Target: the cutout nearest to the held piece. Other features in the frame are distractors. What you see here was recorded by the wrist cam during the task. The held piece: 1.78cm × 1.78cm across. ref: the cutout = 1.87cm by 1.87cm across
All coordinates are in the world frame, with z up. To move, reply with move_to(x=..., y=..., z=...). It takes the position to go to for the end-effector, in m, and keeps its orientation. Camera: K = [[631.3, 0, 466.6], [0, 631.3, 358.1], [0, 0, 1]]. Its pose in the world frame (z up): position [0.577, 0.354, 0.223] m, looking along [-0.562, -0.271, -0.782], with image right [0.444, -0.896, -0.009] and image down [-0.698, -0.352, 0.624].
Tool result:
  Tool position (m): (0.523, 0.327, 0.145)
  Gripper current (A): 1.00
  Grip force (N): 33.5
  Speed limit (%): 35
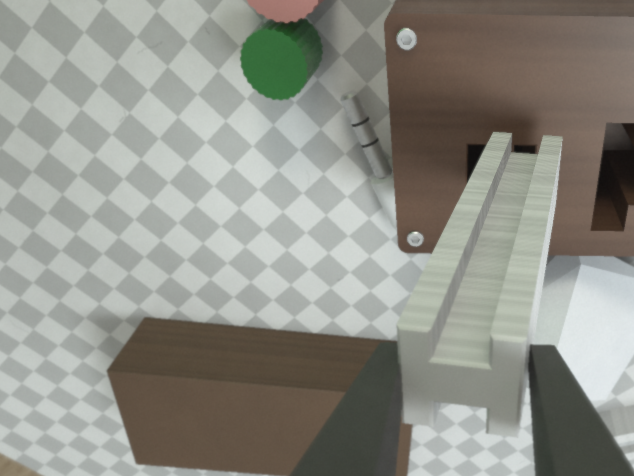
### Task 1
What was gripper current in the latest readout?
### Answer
1.00 A
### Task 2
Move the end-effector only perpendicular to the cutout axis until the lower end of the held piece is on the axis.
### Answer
move_to(x=0.514, y=0.329, z=0.145)
